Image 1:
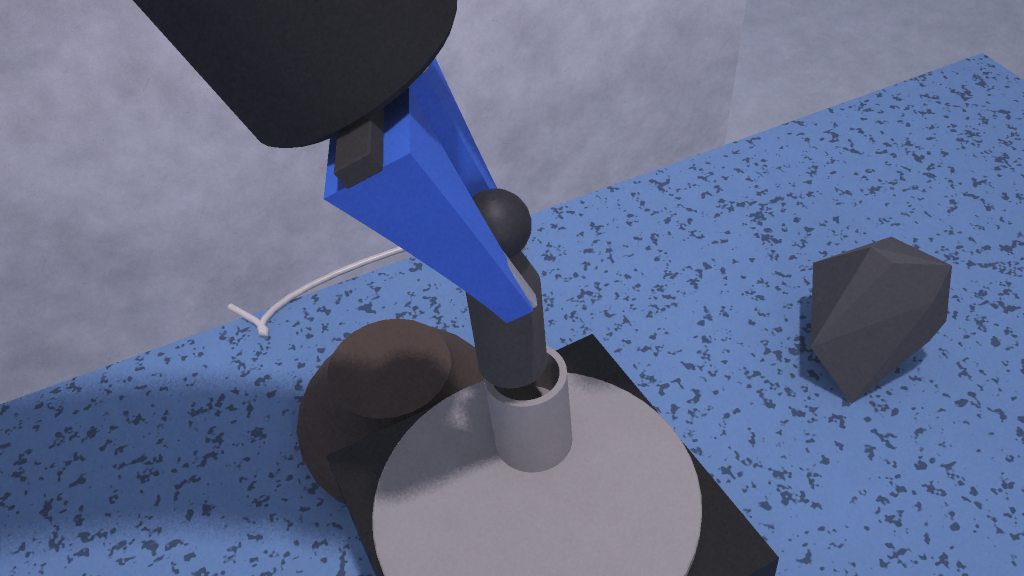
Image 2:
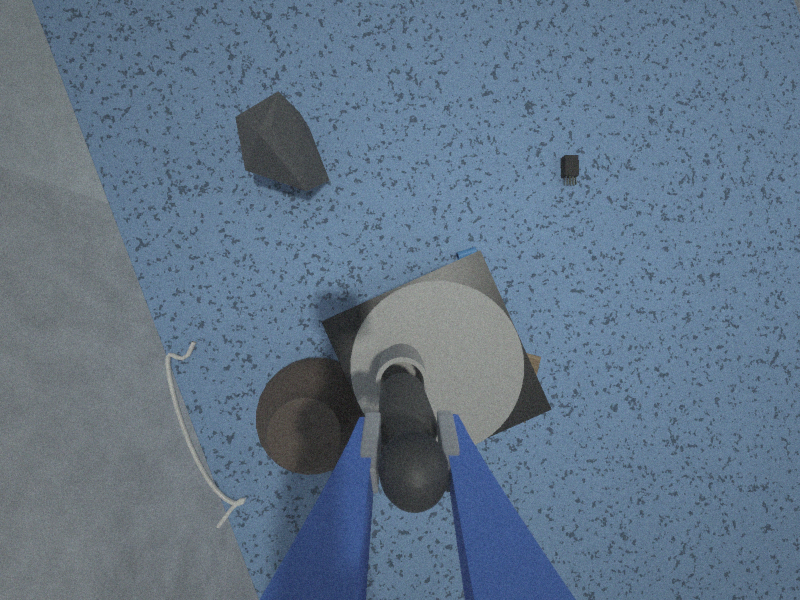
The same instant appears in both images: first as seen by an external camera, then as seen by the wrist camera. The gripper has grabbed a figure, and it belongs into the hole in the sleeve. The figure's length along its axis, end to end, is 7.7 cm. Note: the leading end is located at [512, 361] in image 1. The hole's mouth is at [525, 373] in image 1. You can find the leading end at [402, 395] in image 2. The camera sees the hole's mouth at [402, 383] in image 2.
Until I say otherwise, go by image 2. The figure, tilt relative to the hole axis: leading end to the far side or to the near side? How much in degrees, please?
1 degree to the far side
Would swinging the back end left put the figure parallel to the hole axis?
yes
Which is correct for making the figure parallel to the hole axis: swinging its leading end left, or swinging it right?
right
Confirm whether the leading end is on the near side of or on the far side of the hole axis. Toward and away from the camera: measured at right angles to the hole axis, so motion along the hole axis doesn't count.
far side
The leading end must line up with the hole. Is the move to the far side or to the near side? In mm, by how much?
3.9 mm to the near side
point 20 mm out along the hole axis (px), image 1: [520, 336]
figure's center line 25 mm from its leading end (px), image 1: [506, 315]
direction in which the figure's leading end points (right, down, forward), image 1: [0.08, 0.69, 0.72]
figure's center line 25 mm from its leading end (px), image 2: [405, 414]
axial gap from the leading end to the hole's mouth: 7.2 mm
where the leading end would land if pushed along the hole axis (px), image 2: [402, 390]
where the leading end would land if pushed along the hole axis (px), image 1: [514, 374]
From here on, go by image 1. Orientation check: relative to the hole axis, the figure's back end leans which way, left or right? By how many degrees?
1 degree right
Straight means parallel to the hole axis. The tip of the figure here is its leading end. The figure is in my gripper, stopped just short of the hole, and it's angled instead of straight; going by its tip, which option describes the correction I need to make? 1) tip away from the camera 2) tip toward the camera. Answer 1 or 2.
2
